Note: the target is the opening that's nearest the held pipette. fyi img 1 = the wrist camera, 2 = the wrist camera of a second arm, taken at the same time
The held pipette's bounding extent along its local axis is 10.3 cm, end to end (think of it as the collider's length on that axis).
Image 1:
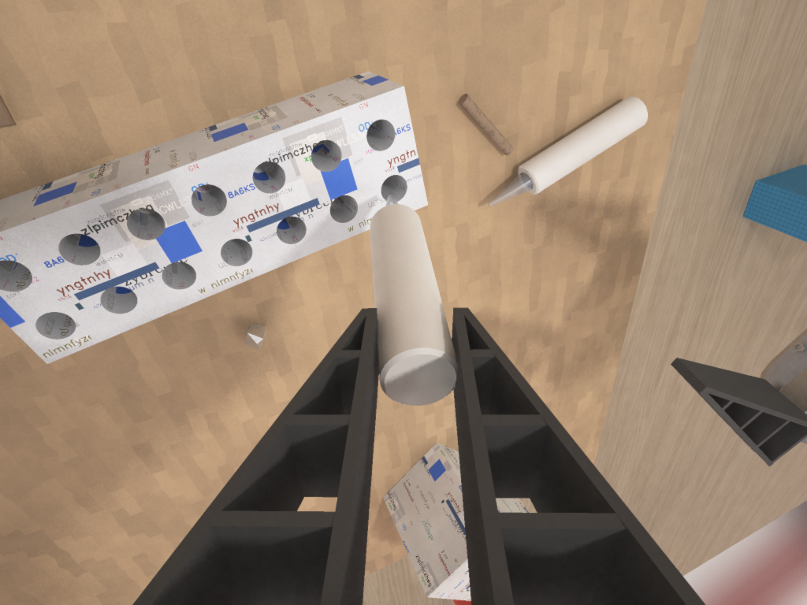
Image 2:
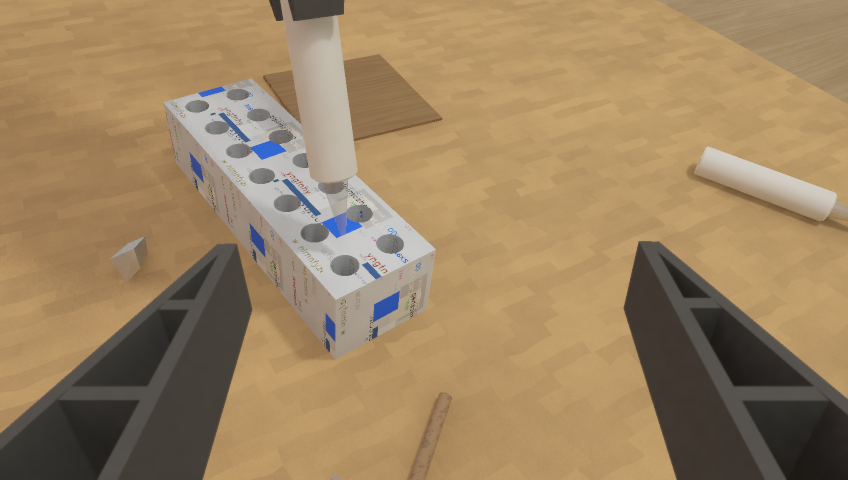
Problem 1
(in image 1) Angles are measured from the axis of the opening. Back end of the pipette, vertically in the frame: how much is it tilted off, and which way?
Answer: 2°, down

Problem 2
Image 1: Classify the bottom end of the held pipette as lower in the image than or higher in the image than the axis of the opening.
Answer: higher

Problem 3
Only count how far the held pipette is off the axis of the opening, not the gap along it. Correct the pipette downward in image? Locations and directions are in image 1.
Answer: Yes

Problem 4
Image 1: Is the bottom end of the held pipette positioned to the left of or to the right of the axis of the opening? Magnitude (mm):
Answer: left, 6 mm

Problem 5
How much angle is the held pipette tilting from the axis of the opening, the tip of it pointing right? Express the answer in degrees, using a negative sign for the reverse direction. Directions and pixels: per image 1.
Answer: 18

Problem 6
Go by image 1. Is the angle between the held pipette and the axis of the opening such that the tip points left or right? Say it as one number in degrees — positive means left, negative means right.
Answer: -18
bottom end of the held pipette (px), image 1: [390, 197]
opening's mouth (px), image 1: [394, 188]
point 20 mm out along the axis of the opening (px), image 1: [413, 205]
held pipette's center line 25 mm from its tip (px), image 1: [395, 225]
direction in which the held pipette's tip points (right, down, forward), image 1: [-0.09, -0.59, 0.80]
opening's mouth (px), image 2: [344, 265]
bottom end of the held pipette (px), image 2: [343, 234]
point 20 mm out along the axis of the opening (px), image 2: [345, 230]
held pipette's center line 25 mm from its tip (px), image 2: [334, 177]
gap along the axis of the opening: 12 mm
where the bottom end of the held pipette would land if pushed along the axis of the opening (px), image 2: [342, 254]
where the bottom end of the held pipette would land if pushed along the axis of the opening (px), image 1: [380, 187]
